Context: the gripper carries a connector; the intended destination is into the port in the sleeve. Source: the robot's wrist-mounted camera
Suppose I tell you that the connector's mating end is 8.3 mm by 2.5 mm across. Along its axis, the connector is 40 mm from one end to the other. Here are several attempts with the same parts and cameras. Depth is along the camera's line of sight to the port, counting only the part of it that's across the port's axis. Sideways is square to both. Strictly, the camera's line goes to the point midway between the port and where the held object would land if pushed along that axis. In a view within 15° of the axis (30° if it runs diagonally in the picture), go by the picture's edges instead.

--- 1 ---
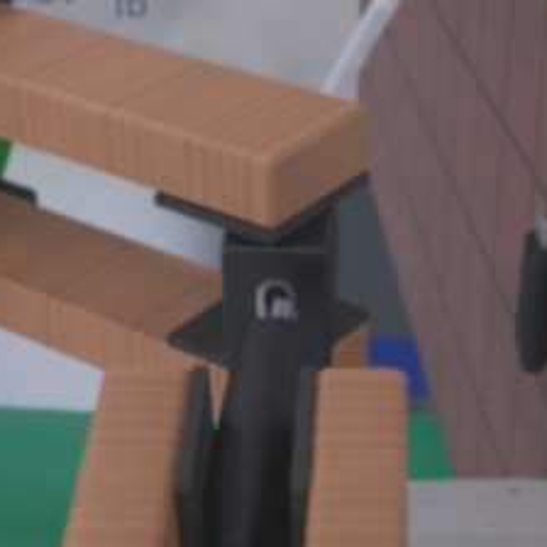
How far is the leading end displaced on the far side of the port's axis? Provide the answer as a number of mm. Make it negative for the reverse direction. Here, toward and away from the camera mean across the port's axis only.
-1.6
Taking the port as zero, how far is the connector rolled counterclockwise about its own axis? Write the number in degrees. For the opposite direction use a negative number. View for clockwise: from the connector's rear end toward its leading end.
9.9
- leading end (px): (287, 325)
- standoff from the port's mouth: 4.2 mm

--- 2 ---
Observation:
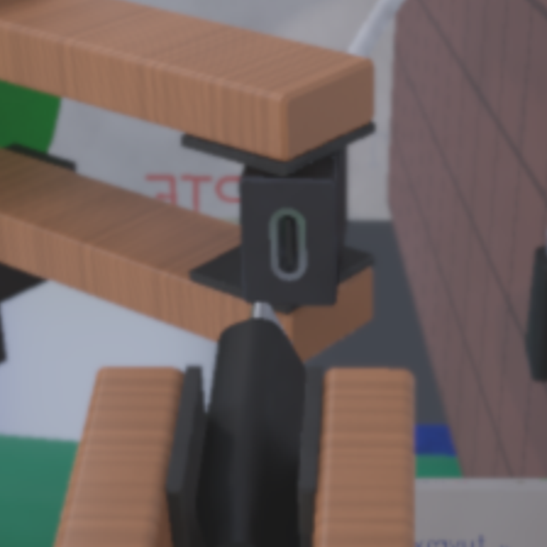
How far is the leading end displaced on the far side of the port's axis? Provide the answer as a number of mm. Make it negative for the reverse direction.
-1.5
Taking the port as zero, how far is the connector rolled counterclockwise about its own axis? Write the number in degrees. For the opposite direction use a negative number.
24.3
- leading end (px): (272, 327)
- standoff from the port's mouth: 26.6 mm

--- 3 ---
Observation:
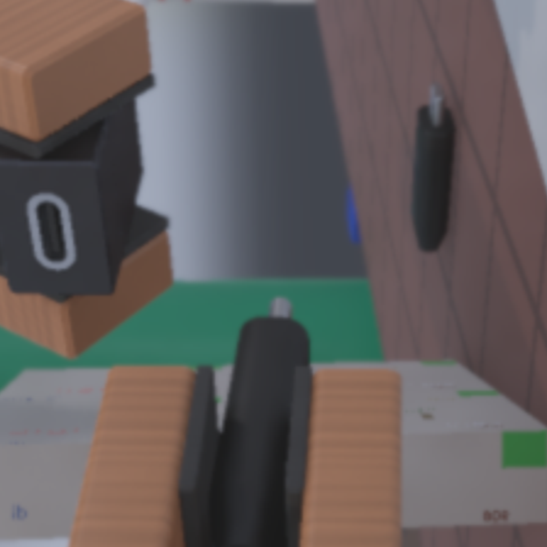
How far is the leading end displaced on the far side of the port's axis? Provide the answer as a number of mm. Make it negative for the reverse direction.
2.7
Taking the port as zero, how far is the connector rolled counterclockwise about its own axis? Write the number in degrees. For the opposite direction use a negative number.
0.0
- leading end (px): (282, 324)
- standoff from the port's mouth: 4.7 mm

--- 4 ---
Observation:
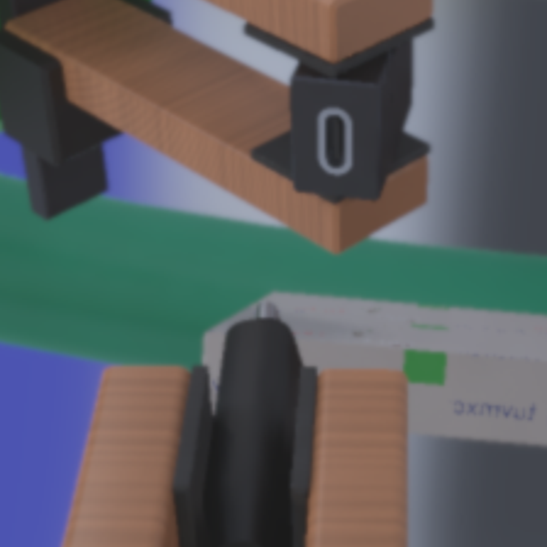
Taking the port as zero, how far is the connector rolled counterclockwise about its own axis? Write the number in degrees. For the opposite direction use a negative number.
12.9
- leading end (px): (273, 327)
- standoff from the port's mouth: 43.0 mm

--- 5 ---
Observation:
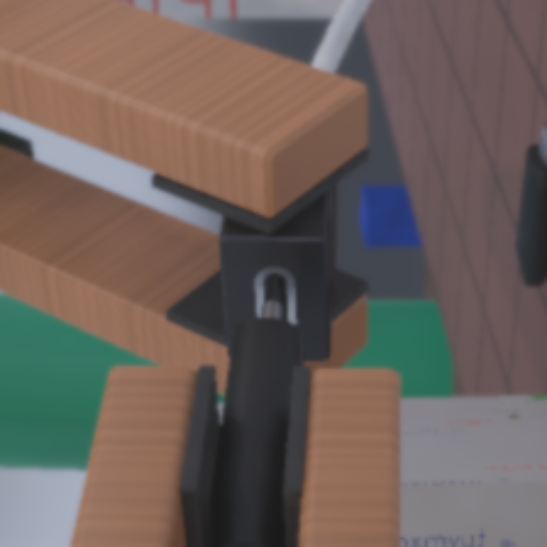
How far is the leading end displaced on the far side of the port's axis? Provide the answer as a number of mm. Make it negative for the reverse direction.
0.0
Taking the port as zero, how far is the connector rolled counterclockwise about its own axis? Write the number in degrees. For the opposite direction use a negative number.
0.0
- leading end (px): (273, 327)
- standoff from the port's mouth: 5.0 mm

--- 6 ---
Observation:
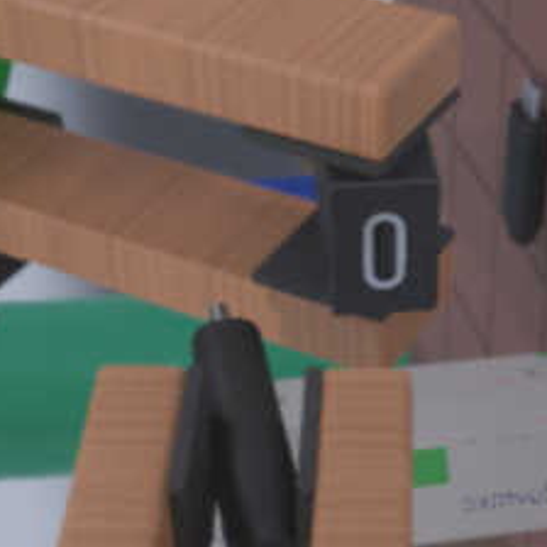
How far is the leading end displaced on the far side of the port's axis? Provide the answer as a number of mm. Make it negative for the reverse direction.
7.9
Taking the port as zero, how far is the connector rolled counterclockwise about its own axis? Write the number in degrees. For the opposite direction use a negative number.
-0.6
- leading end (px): (219, 329)
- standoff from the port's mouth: 1.2 mm

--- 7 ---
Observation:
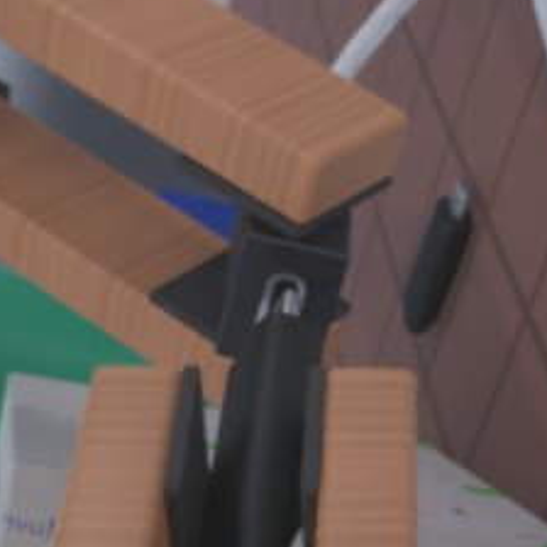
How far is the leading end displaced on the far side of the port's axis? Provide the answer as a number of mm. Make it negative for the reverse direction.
-1.7
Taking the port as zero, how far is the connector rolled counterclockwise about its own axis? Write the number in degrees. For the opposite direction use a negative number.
-11.7
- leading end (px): (281, 313)
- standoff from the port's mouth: 3.4 mm

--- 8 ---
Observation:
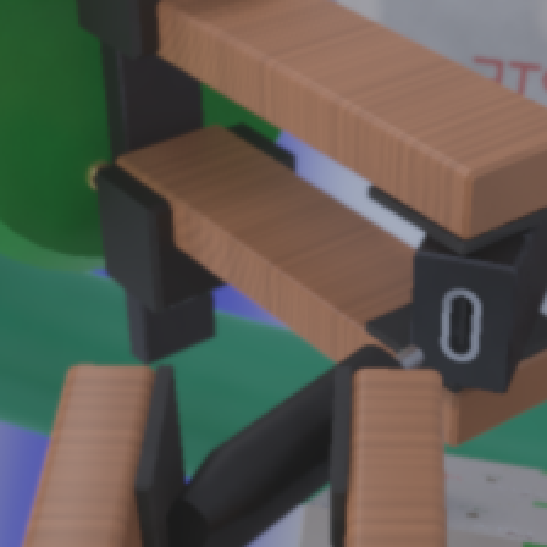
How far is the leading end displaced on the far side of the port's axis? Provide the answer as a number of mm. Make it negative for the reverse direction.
1.7
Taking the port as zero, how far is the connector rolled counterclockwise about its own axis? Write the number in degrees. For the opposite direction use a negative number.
-25.1
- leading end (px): (405, 370)
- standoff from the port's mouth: 10.7 mm
